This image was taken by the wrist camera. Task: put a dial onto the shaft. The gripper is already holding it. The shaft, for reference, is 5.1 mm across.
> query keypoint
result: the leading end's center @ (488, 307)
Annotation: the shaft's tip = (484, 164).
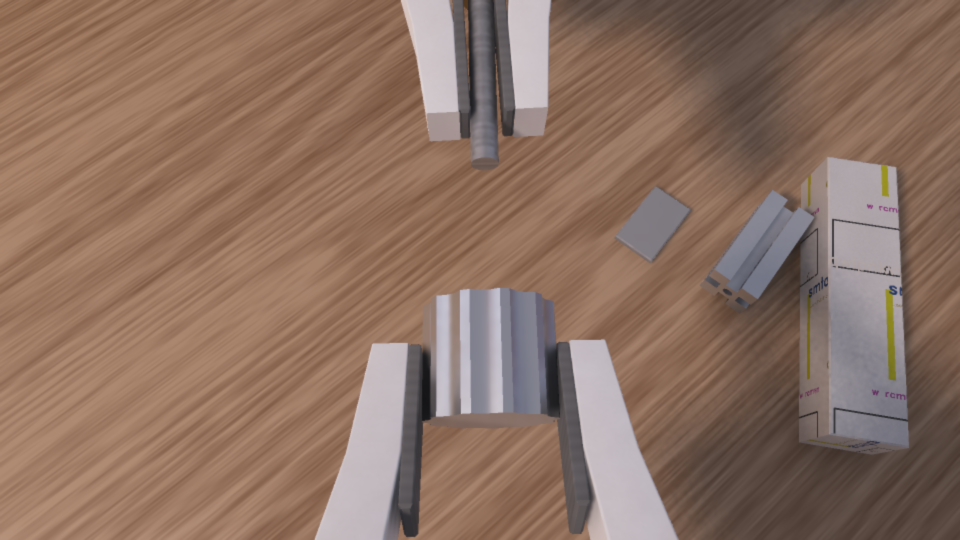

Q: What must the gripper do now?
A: It's lined up and straight, so slide it straight on.
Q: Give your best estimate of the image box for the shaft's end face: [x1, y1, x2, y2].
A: [470, 157, 498, 170]
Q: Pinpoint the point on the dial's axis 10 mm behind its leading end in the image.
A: (489, 366)
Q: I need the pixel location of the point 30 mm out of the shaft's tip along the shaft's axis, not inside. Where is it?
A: (488, 325)
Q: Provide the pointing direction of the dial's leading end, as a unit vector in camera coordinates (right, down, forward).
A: [-0.02, -0.95, 0.32]
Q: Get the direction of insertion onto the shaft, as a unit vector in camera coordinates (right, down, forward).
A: [-0.02, -0.95, 0.32]
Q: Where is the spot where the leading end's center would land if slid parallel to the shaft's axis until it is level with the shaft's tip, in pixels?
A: (484, 164)
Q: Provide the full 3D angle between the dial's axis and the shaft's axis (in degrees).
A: 0°
